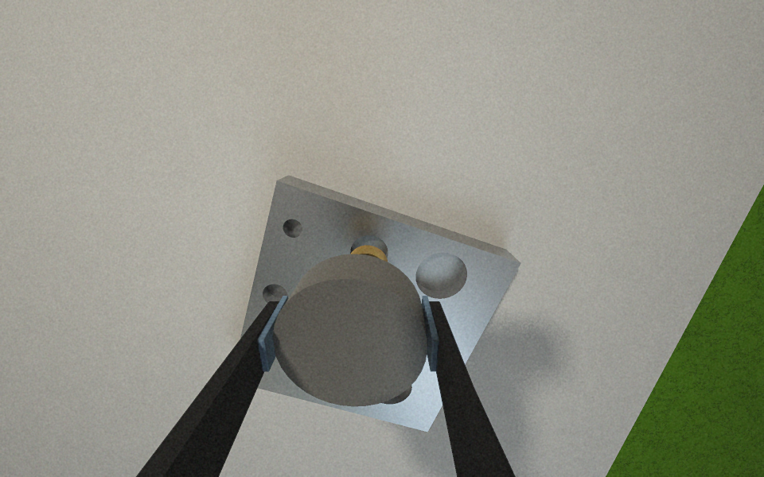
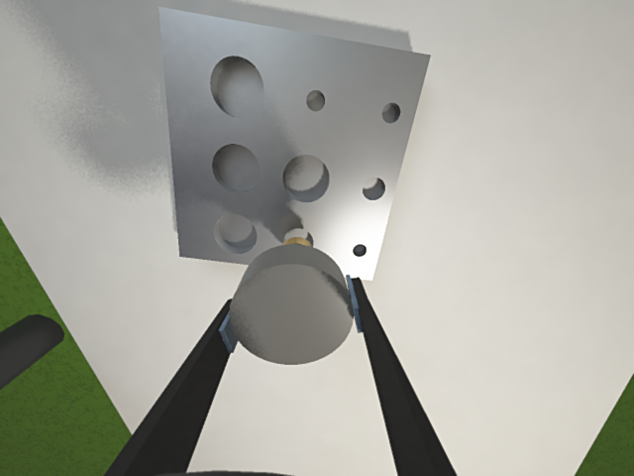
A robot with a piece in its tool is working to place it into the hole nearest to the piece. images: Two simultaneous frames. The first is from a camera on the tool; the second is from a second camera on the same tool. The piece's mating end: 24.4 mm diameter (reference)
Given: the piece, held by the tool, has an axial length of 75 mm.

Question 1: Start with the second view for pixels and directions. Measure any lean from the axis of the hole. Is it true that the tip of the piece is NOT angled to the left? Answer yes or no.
no
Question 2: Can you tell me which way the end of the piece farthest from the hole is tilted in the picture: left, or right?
Right
